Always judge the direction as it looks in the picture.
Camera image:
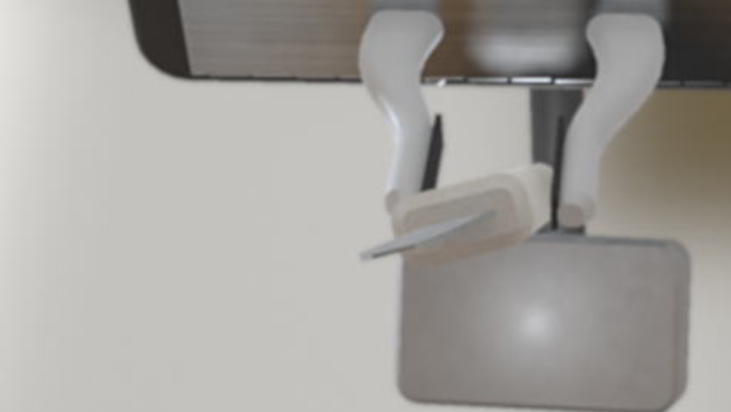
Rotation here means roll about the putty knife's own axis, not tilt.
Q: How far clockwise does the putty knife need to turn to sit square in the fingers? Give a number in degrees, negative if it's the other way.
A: +15

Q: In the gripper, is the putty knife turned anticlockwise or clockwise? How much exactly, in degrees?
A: Anticlockwise, 15 degrees
